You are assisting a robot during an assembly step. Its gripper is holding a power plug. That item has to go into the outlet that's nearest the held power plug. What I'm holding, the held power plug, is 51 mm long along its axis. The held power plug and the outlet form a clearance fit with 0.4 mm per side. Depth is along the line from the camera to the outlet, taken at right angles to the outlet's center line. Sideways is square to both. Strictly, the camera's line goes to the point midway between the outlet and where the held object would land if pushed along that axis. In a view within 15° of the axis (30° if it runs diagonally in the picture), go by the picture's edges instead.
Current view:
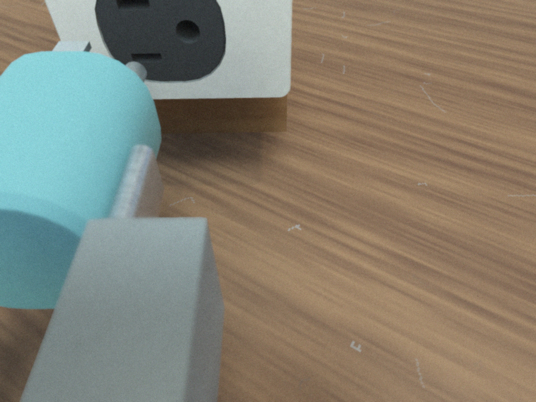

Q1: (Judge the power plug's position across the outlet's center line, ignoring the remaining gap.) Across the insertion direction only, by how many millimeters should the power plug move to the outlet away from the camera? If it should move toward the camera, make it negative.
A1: -9 mm

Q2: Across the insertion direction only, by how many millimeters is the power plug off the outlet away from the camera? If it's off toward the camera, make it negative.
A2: +9 mm

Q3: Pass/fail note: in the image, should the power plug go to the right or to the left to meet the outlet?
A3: To the right

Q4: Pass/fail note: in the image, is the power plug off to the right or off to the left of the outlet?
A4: Off to the left
